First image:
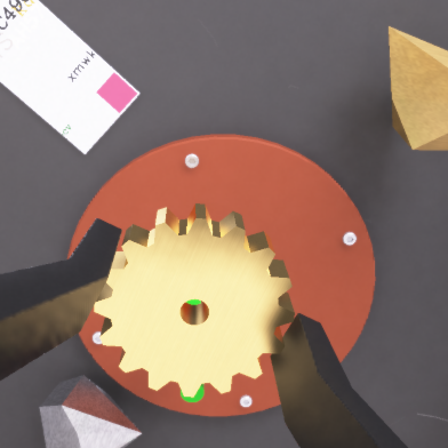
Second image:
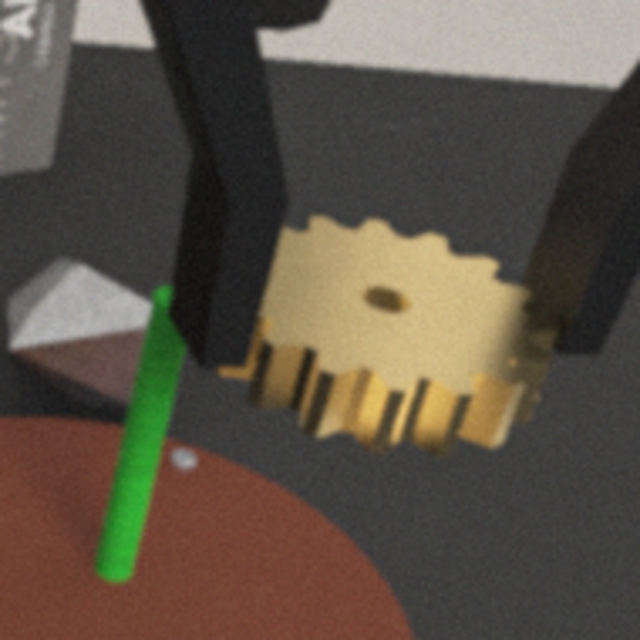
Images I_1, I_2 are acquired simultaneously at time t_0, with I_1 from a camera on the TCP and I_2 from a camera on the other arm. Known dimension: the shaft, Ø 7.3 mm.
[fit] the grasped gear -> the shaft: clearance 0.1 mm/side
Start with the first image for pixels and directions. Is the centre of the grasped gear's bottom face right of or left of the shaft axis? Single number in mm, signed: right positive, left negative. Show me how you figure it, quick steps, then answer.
Leading end at (194, 292), shaft at (192, 392)
Gap along the axis ≈ 9.1 mm
Pushed straight on, it lands at (194, 277)
Its miss has a component of 2.6 px right
Scale that way ≈ 3.35 px/mm
Offset = 2.6 / 3.35 = 0.8 mm
Answer: 0.8

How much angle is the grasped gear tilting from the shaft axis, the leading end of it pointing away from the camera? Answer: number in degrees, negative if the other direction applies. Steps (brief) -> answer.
Leading end at (194, 292)
10 mm back along its center line: (194, 310)
If it were straight, that would be at (194, 310)
The difference has a component of 0.0 px towards the camera
At about 3.44 px/mm, that's 0.0 / 3.44 = 0.0 mm
Its back end leans asin(0.0 / 10) = 0° that way
Answer: 0

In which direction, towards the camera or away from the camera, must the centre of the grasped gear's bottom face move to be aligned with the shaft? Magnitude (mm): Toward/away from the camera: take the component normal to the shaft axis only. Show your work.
The first image: leading end at (194, 292), shaft at (192, 392)
The second image: leading end at (367, 360), shaft at (175, 297)
Let g be the gap along the axis, d the offset away from the first image's camera, and s the offset to the right in the first image
s ≈ 0.8 mm
In the first image it looks -26.1 mm out along the axis: 0.6 g + 0.8 d = -26.1
In the second image it looks -3.5 mm out along the axis: 0.88 g + 0.29 d - 0.39 s = -3.5
Solving: g = 9.5 mm, d = -39.7 mm
Answer: away, 39.7 mm
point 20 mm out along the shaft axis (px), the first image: (192, 437)
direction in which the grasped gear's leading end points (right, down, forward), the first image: [-0.01, -0.31, 0.95]
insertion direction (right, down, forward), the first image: [-0.01, -0.31, 0.95]
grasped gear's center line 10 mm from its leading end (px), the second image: (384, 305)
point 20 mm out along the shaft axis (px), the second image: (199, 190)
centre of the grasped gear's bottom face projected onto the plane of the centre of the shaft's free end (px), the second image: (351, 409)

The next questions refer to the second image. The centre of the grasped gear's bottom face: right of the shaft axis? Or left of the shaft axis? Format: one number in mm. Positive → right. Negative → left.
32.5

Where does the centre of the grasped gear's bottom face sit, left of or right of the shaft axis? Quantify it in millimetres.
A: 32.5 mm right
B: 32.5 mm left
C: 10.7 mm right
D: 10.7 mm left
A
